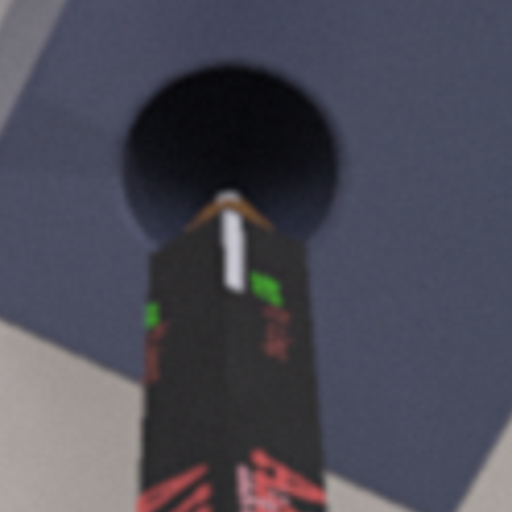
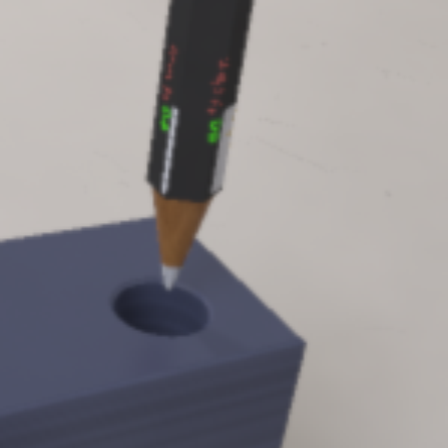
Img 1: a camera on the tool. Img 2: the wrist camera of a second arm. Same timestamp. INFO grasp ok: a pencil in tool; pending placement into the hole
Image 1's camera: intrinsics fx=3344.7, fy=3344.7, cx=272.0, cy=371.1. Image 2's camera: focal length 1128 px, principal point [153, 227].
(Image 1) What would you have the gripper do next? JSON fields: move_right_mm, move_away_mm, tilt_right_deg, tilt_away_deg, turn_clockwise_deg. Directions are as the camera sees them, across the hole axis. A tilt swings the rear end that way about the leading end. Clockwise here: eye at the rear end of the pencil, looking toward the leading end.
{"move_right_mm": 0.0, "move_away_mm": -0.9, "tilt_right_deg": -1, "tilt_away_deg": 0, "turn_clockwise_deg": 0}
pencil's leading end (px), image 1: [229, 201]
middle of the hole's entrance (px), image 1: [229, 172]
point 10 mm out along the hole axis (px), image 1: [228, 225]
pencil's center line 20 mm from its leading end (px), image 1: [231, 316]
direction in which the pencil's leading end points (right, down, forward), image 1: [-0.02, -0.37, 0.93]
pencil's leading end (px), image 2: [168, 287]
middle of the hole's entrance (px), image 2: [162, 306]
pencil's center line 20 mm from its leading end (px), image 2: [187, 160]
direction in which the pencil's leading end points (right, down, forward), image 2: [-0.12, 0.87, 0.48]
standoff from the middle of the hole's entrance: 2.8 mm
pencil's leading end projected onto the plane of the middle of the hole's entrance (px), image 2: [165, 303]
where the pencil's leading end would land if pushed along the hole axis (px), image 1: [229, 186]
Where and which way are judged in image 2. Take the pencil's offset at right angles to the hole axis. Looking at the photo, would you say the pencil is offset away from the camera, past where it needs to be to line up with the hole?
Yes
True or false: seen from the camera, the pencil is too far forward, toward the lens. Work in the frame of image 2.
False
